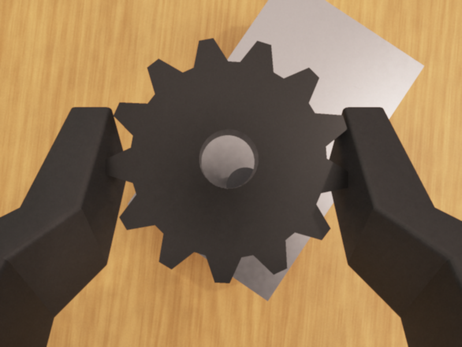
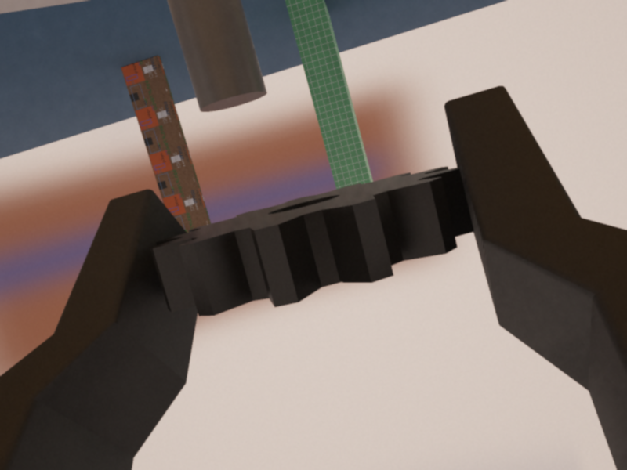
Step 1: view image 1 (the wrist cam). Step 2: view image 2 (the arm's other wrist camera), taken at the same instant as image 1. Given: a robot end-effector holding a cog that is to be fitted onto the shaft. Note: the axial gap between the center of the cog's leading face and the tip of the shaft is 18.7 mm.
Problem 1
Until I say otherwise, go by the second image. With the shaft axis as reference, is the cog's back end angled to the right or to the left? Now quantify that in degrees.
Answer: 1 degree left
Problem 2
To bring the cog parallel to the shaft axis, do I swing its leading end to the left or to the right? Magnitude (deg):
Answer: 1 degree left
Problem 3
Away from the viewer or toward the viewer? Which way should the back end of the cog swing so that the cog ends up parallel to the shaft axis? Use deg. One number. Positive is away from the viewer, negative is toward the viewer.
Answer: 0
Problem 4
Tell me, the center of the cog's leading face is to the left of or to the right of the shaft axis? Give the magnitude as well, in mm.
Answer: 6.4 mm right
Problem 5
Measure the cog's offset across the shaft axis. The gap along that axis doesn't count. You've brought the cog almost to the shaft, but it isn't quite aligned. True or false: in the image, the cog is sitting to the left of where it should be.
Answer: False
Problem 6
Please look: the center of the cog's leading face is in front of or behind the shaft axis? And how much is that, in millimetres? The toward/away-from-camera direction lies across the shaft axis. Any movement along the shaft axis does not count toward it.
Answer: 3.9 mm behind
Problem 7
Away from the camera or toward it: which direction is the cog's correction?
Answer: Toward the camera.
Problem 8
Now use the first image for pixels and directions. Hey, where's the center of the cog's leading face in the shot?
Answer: (227, 161)
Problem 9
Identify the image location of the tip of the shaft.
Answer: (245, 186)
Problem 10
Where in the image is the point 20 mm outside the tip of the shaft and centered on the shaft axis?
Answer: (249, 185)
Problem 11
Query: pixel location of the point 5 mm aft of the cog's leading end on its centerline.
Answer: (228, 160)
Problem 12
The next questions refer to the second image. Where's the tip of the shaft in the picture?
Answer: (233, 102)
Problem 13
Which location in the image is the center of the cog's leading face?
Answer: (303, 204)
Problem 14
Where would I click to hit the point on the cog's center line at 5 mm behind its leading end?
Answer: (311, 232)
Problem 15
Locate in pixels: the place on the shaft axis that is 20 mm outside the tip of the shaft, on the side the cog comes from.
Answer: (269, 224)
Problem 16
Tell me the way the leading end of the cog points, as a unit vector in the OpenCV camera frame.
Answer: [-0.25, -0.96, -0.12]
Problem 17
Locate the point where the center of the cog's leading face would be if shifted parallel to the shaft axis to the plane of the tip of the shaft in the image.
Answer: (273, 94)
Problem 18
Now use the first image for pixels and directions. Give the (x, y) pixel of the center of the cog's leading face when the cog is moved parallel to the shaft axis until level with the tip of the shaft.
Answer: (227, 166)
